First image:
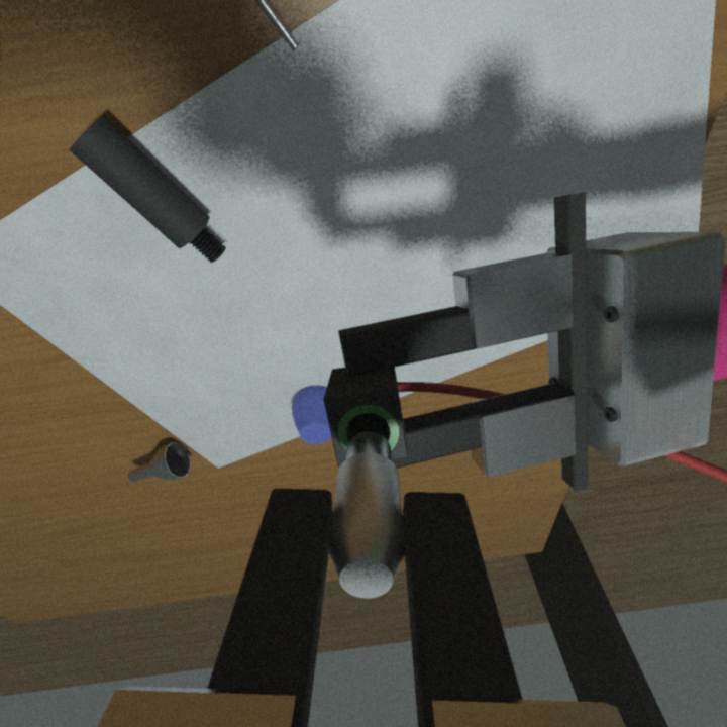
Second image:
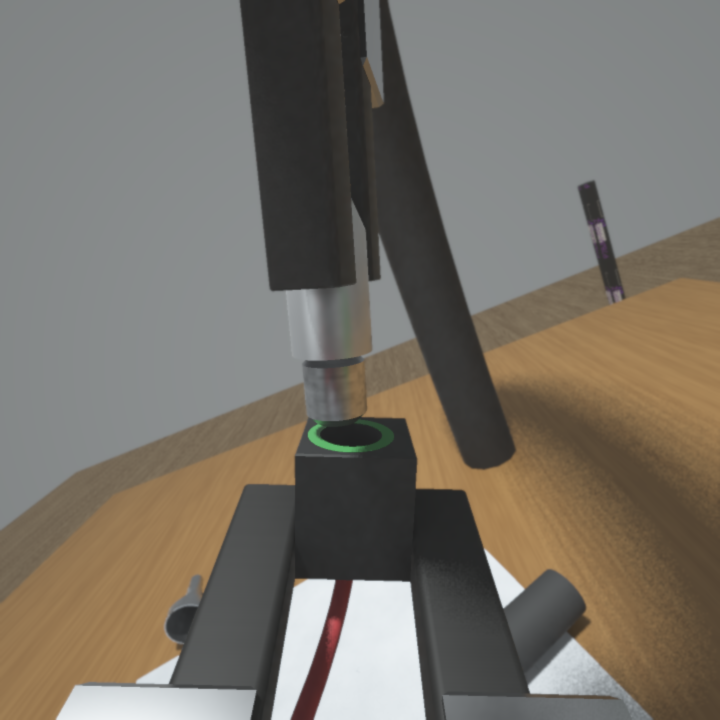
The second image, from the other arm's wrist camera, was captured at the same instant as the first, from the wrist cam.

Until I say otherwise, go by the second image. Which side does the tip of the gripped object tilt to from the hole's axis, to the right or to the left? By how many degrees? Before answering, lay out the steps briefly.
Tip at (337, 419)
20 mm back along its center line: (330, 321)
If it were straight, that would be at (339, 321)
The difference has a component of 9.3 px to the left
At about 5.14 px/mm, that's 9.3 / 5.14 = 1.8 mm
Its back end leans asin(1.8 / 20) = 5° that way, so its tip points to the right
Final answer: right, 5°
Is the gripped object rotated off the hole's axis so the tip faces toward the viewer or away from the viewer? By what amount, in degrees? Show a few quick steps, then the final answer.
If it were straight, the gripped object would be seen about 70° from end-on
It's seen about 71° from end-on
Its back end leans 71 - 70 = 1° away from the viewer, so its tip points toward the viewer
Final answer: toward, 1°
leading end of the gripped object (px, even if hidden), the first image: (369, 446)
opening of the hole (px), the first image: (368, 432)
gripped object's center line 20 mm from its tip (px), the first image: (368, 494)
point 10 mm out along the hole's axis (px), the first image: (367, 450)
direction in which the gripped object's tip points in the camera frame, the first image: [0.02, -0.40, 0.91]
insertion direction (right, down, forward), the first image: [0.03, -0.32, 0.95]
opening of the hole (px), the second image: (351, 434)
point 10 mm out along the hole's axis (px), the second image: (352, 387)
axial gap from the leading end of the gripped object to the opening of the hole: 3.1 mm
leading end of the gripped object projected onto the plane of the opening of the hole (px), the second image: (337, 433)
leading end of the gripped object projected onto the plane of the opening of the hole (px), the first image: (369, 441)
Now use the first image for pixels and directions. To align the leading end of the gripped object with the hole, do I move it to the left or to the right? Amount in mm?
left, 0.3 mm
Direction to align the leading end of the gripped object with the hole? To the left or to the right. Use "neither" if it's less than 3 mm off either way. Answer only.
neither
